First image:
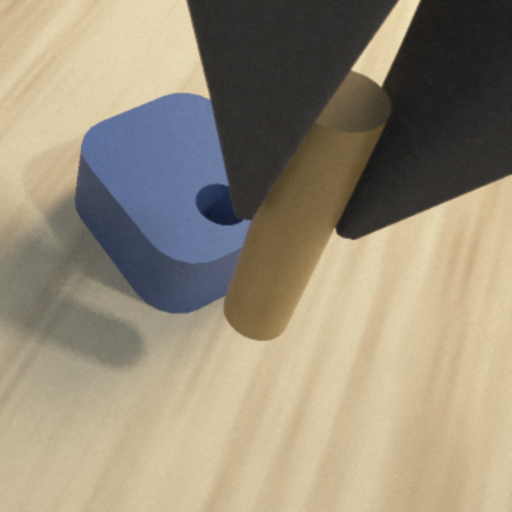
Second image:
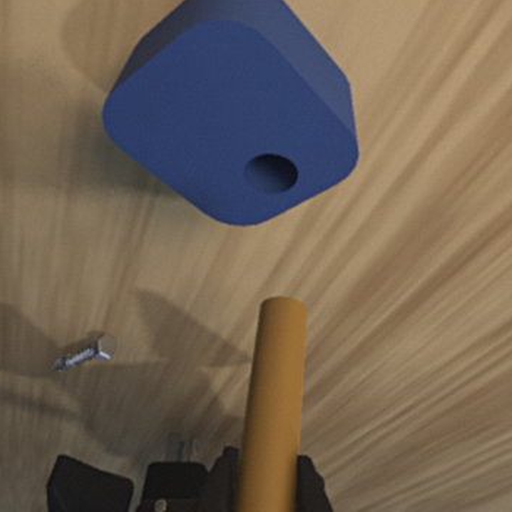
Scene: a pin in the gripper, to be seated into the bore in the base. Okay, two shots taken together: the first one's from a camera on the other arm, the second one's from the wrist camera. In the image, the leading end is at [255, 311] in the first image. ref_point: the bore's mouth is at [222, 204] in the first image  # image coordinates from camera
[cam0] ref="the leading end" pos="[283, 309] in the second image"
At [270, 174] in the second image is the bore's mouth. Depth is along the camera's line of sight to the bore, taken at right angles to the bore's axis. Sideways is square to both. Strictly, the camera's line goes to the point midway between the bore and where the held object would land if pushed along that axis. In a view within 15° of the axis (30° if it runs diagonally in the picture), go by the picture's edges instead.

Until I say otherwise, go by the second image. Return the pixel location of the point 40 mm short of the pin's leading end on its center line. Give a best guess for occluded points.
[265, 487]
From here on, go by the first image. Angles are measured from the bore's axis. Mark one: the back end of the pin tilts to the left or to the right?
left
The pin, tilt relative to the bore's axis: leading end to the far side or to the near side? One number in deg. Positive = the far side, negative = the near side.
3
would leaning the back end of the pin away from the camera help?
yes
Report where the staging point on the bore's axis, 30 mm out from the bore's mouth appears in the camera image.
[252, 121]
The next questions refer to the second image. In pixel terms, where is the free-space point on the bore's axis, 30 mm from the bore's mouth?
[262, 284]
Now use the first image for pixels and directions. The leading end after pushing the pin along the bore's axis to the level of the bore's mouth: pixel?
[240, 341]
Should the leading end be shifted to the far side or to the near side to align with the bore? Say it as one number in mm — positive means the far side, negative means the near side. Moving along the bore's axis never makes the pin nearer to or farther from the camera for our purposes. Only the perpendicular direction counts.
33
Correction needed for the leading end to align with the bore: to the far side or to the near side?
Far side
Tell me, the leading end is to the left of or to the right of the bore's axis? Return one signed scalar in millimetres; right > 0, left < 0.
15
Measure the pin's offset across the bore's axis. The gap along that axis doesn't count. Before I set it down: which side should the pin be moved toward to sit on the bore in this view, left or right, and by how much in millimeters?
Left, 15 millimeters
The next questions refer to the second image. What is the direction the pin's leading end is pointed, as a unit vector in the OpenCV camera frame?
[0.10, -0.68, 0.72]
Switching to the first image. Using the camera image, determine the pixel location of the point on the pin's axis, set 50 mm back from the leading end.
[319, 154]
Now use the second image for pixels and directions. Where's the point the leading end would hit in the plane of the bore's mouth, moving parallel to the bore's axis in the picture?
[285, 268]
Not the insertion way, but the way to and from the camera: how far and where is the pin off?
36 mm too far from the camera
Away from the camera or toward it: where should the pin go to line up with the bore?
Toward it
